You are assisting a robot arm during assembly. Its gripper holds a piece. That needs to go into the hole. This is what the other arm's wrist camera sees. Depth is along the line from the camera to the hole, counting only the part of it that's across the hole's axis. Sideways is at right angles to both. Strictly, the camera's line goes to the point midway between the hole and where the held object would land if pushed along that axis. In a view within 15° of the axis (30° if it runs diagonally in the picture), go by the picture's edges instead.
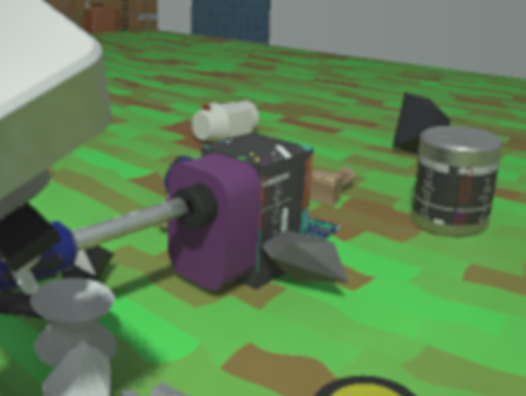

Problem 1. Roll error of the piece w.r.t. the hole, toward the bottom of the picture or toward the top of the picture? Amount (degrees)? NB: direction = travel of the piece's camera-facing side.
Unclear from this view: probably between 18° up and 21° down. I'd look again from closer, or from another side.
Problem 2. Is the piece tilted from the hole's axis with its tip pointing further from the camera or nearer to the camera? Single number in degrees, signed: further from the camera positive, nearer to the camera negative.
0
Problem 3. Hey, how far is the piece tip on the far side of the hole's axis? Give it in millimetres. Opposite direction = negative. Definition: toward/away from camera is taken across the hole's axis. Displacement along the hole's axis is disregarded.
2.5
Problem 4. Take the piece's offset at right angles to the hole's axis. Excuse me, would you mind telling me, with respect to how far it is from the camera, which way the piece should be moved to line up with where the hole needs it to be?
Nearer the camera
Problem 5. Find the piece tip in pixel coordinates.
(181, 206)
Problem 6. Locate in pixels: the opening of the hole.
(186, 209)
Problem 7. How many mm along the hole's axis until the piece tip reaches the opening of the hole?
0.1 mm
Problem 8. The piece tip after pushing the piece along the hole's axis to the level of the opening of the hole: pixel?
(181, 206)
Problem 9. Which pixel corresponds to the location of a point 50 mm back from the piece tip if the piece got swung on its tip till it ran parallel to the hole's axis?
(97, 234)
